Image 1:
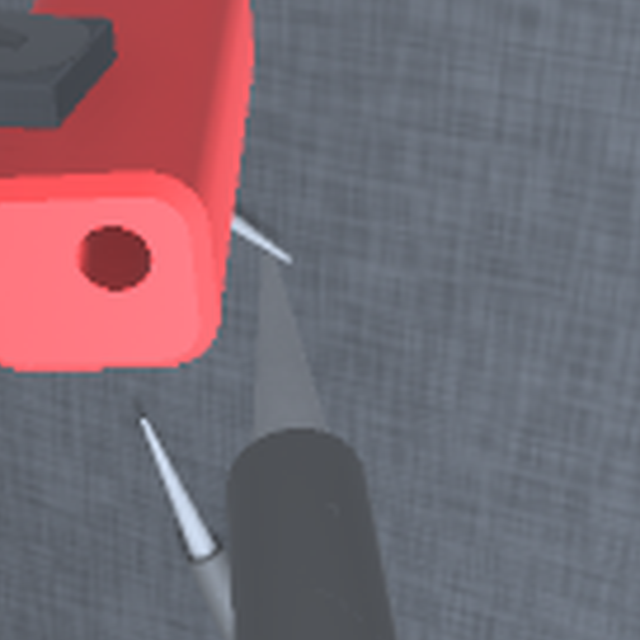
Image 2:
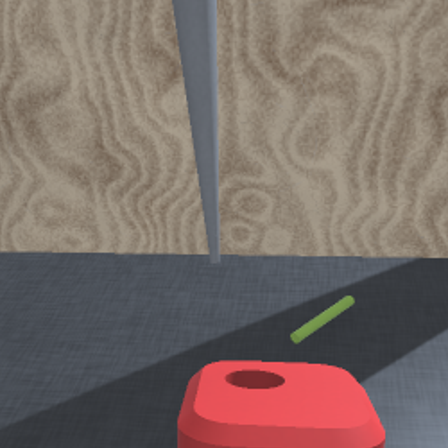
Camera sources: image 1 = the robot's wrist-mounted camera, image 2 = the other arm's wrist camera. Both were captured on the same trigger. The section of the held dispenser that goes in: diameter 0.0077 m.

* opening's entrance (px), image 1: (114, 258)
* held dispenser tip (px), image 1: (268, 260)
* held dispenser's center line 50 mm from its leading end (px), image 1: (299, 509)
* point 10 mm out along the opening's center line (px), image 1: (103, 304)
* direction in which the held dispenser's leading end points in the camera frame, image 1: [0.01, -0.50, 0.86]
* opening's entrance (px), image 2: (254, 379)
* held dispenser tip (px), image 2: (215, 262)
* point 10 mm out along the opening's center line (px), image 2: (257, 313)
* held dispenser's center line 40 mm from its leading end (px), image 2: (194, 7)
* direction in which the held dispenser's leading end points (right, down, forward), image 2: [0.09, 0.97, 0.20]
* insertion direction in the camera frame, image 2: [-0.01, 0.95, 0.32]
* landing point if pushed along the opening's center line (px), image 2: (213, 343)
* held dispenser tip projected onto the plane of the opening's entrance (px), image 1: (274, 196)

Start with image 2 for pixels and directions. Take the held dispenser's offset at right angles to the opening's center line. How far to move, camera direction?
19.5 mm toward the camera.

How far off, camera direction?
19.5 mm too far from the camera.

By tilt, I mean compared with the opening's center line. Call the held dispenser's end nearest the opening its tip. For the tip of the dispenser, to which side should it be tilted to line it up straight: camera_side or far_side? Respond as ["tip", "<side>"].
["tip", "far_side"]

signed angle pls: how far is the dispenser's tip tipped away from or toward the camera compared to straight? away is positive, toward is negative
-6°

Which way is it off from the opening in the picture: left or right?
Left

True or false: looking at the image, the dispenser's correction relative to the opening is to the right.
True

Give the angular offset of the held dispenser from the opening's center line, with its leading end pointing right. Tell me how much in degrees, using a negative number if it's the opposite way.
+6

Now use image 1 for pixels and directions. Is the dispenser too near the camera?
Yes

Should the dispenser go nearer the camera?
No
